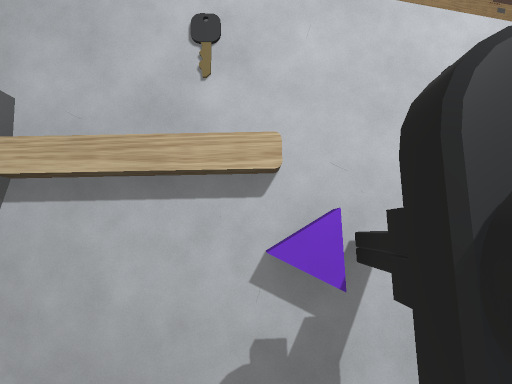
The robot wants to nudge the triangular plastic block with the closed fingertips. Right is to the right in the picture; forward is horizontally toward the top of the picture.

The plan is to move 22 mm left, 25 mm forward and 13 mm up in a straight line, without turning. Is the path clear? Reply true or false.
false
